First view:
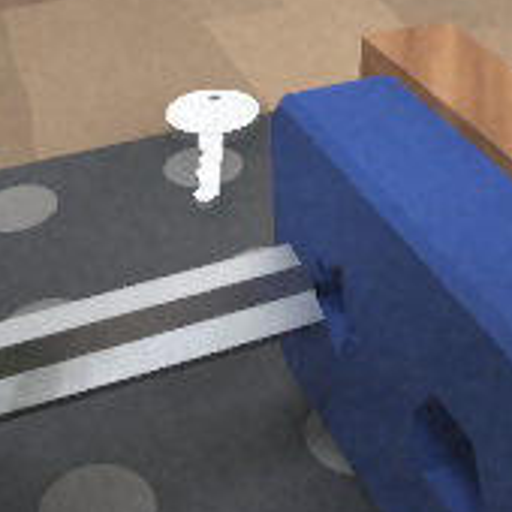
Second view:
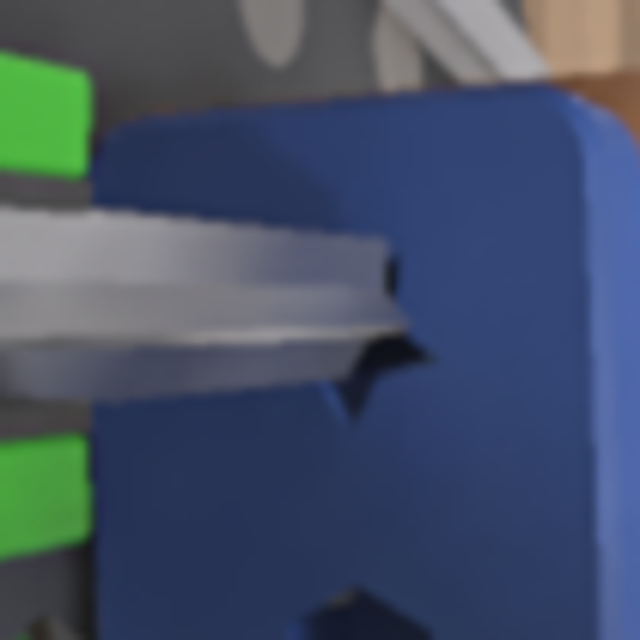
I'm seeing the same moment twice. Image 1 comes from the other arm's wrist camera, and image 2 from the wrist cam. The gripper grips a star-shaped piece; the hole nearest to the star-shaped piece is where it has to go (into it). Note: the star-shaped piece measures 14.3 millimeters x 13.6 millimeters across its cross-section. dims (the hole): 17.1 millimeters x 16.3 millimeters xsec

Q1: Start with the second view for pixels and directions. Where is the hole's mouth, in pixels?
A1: (346, 334)
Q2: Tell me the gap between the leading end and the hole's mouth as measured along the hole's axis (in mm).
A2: 3.0 mm
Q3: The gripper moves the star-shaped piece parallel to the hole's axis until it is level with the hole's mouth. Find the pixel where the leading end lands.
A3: (357, 302)
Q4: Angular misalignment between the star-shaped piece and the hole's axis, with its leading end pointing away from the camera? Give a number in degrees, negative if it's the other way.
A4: 0
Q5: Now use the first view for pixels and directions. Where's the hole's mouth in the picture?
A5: (330, 302)
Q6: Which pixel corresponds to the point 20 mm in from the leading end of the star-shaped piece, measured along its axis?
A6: (181, 323)
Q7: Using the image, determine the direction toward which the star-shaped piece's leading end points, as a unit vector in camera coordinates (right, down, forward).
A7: [0.90, -0.25, 0.35]
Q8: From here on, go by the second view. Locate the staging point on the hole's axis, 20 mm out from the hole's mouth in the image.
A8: (258, 337)
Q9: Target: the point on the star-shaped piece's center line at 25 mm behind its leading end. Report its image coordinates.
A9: (230, 301)
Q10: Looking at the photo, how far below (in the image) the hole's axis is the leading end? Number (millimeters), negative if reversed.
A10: -3.3
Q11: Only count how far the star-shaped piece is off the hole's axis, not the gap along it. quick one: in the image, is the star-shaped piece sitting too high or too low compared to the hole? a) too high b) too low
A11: a
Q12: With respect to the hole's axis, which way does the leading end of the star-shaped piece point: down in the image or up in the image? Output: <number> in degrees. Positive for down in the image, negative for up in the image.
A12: 0
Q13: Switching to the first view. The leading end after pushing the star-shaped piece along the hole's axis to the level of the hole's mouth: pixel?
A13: (321, 283)
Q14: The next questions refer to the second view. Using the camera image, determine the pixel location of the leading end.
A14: (345, 302)
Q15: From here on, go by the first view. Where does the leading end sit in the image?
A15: (304, 288)
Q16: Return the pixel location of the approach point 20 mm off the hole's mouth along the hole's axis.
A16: (207, 338)
